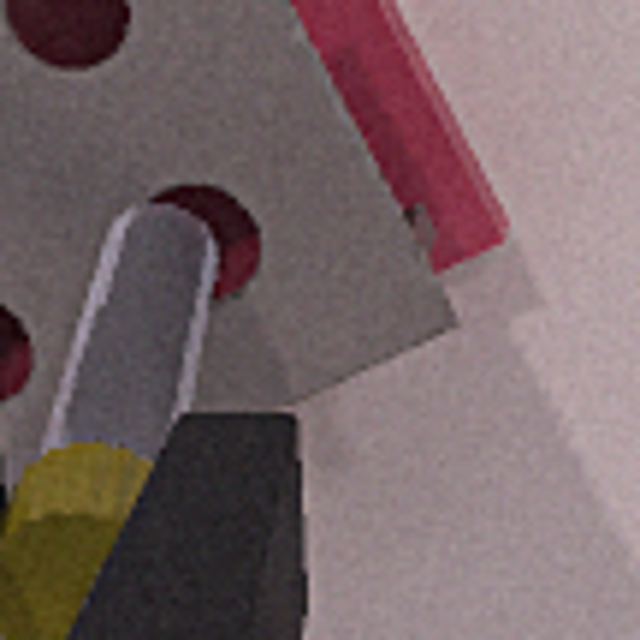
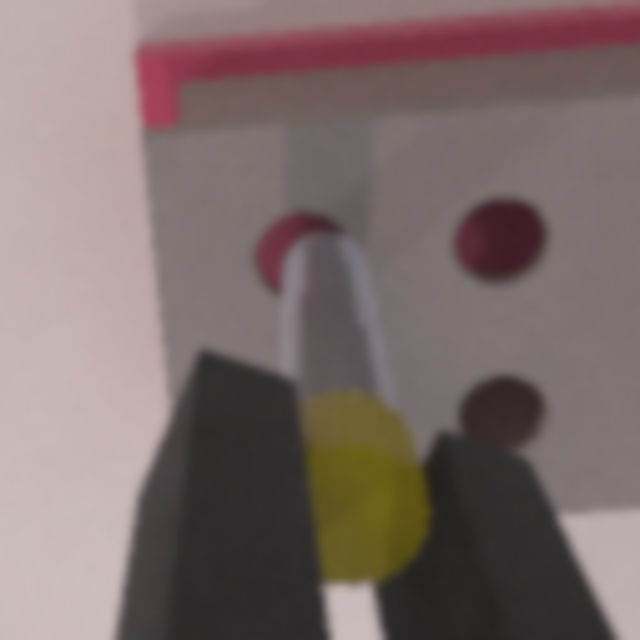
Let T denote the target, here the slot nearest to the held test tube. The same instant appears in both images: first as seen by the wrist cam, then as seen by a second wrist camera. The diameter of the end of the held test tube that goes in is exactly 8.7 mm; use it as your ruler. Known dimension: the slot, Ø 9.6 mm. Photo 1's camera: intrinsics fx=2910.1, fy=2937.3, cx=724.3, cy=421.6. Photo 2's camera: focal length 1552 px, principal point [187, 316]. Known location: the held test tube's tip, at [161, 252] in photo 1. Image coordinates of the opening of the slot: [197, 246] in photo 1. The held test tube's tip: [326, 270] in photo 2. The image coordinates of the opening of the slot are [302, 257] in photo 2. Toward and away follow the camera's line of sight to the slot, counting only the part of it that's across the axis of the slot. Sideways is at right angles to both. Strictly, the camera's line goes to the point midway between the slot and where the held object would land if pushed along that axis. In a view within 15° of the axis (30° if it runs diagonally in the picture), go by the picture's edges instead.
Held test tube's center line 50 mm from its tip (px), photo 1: [89, 542]
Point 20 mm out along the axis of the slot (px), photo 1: [149, 329]
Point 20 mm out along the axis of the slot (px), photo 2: [317, 338]
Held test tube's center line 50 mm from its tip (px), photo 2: [344, 475]
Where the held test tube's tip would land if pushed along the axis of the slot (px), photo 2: [324, 265]
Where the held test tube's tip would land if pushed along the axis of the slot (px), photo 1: [165, 246]
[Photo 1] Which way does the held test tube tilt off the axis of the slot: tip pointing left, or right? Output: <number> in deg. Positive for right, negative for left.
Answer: -6
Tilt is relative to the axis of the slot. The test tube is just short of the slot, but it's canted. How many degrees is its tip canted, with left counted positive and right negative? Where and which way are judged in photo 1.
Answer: +6°
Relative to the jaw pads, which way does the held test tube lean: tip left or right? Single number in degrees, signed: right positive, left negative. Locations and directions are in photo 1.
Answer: -5
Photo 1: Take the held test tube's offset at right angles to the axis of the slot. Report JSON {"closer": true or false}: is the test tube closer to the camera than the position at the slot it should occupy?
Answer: {"closer": false}
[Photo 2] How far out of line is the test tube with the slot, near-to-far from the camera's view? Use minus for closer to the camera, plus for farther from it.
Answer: +1.3 mm
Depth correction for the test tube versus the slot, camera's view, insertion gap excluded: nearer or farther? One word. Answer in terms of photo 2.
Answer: nearer
